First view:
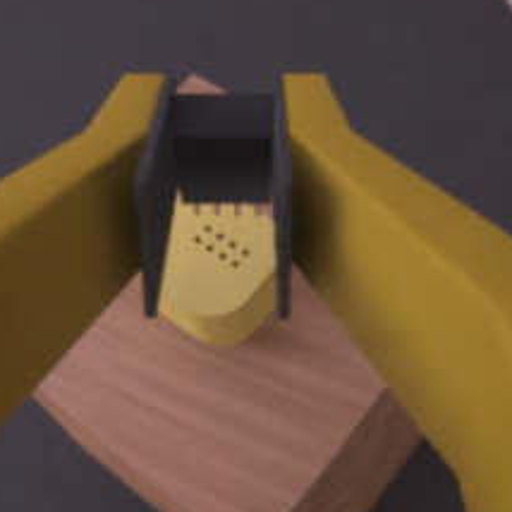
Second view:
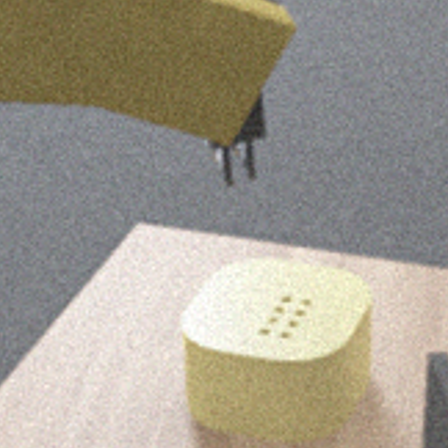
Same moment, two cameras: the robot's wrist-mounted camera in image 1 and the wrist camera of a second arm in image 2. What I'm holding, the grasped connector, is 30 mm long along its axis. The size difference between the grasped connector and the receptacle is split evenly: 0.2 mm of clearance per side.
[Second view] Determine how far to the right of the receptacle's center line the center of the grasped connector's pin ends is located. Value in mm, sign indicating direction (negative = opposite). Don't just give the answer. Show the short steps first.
Tip at [229, 162], receptacle at [286, 316]
Gap along the axis ≈ 32.6 mm
Pushed straight in, it lands at [236, 346]
Its miss has a component of 50.3 px to the left
Scale that way ≈ 6.26 px/mm
Offset = 50.3 / 6.26 = 8.0 mm
=> -8.0
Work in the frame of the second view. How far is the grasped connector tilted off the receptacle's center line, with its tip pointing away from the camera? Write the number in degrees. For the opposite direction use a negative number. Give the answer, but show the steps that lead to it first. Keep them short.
If it were straight, the grasped connector would be seen about 63° from end-on
It's seen about 56° from end-on
Its rear end leans 63 - 56 = 7° nearer to the camera, so its tip points further from the camera
=> 7
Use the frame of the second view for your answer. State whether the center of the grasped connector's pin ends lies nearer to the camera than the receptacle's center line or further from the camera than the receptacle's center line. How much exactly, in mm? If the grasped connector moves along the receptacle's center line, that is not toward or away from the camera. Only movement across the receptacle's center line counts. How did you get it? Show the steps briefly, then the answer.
The second view: tip at [229, 162], receptacle at [286, 316]
The first view: tip at [227, 204], receptacle at [221, 245]
Let g be the gap along the axis, d the offset away from the second view's camera, and s the offset to the right in the second view
s ≈ -8.0 mm
In the second view it looks 23.3 mm out along the axis: 0.85 g + 0.52 d + 0.01 s = 23.3
In the first view it looks 3.0 mm across the axis (right is positive): -0.85 d + 0.53 s = 3.0
Solving: g = 32.7 mm, d = -8.5 mm
=> nearer, 8.5 mm
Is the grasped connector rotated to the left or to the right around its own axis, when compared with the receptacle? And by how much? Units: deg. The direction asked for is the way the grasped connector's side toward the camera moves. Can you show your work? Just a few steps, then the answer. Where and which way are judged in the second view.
Across its tip, its midline runs from [215, 166] to [244, 158]
Matched to the receptacle, that would run from [215, 160] to [244, 164]
So it's rolled about 38° to the right
=> right, 38°
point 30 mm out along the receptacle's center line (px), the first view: [200, 167]
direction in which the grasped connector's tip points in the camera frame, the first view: [0.00, 0.55, 0.83]
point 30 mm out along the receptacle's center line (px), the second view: [282, 150]
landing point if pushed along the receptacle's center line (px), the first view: [248, 286]
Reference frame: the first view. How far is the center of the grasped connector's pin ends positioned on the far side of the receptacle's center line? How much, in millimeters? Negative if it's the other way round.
-11.3
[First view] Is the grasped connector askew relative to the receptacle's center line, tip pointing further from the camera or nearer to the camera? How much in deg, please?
further, 7°
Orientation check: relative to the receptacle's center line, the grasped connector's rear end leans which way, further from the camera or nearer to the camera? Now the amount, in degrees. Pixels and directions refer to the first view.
nearer, 7°
